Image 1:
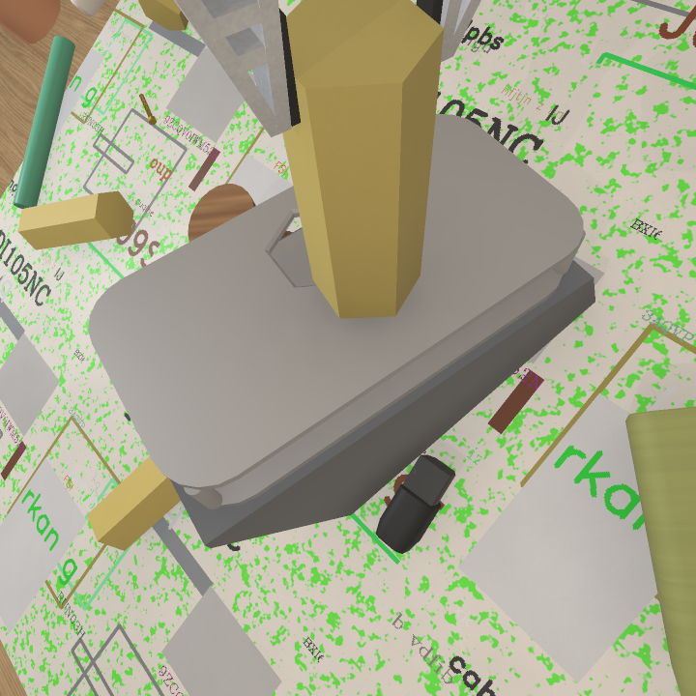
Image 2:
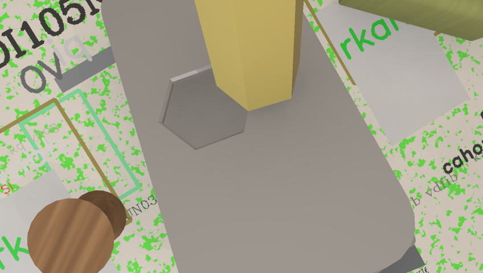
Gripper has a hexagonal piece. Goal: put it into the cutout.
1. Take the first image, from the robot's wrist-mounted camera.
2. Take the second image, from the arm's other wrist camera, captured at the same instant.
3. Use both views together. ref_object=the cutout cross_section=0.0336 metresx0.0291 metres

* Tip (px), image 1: (366, 277)
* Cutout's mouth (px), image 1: (321, 243)
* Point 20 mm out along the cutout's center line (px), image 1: (313, 197)
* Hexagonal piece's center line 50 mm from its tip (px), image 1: (358, 136)
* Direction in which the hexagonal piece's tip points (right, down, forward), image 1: [0.06, 0.47, 0.88]
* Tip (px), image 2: (258, 73)
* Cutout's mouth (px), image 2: (205, 104)
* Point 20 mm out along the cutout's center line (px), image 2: (195, 74)
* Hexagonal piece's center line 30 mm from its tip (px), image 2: (253, 18)
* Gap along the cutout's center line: 4.0 mm
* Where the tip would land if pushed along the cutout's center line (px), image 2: (258, 79)
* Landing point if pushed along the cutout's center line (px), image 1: (366, 285)
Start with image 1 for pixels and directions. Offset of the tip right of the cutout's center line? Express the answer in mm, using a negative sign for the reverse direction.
12.3
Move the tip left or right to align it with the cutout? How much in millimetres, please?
Left, 12.3 mm
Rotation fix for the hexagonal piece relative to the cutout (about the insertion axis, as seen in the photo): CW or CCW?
CCW
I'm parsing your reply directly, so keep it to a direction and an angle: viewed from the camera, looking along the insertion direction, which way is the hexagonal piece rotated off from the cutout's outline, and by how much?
clockwise 4°
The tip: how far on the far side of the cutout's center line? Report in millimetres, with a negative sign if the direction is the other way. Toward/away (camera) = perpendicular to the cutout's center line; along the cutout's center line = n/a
-17.6
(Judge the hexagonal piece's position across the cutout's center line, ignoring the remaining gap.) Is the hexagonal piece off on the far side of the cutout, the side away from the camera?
No
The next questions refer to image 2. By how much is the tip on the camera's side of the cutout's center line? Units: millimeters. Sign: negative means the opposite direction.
-6.0
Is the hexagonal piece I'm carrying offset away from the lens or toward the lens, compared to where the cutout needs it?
It's offset away from the lens.
